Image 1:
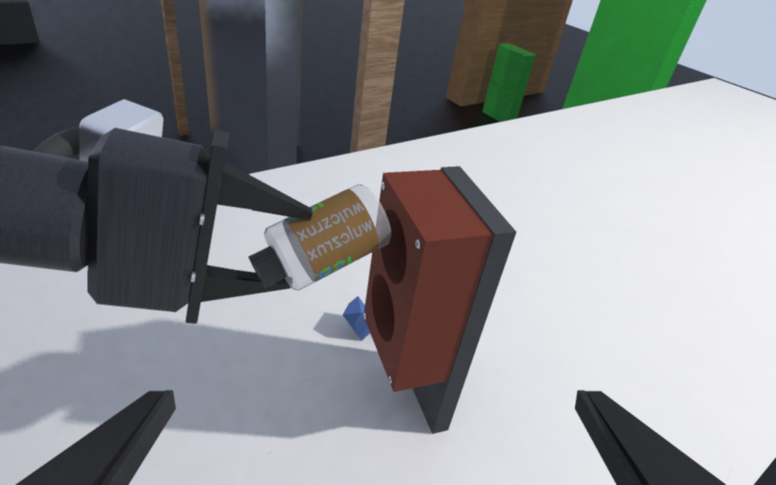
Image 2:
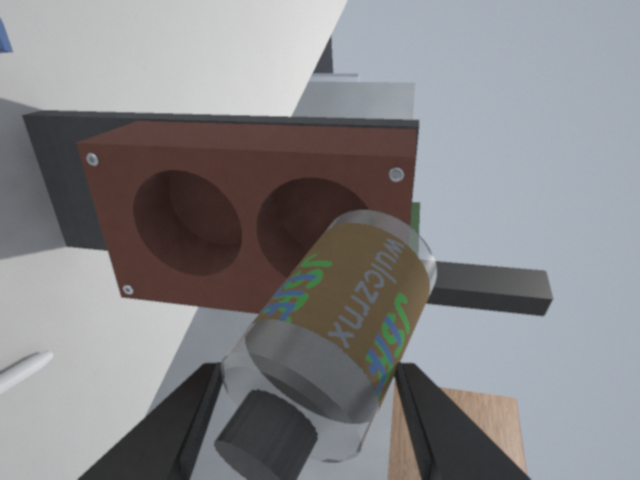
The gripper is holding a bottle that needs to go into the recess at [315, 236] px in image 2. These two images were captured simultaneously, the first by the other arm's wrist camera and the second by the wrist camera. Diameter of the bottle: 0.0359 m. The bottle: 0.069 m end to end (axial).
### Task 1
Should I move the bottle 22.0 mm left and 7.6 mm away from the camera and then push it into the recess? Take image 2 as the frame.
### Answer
No. Swing the bottle's rear end 13° right and 16° towards the camera, pivoting on its leading end. Then make that move, and guide it straight in.
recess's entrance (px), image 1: x=392, y=246
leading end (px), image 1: x=375, y=212
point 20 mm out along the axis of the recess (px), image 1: x=358, y=250
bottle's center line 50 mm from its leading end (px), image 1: x=291, y=255
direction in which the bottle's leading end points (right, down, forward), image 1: [0.85, -0.45, 0.29]
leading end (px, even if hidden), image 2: x=380, y=255
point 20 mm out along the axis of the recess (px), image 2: x=301, y=266
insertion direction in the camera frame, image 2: [0.20, -0.46, 0.87]
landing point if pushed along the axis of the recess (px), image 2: x=383, y=237
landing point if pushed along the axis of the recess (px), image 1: x=396, y=211
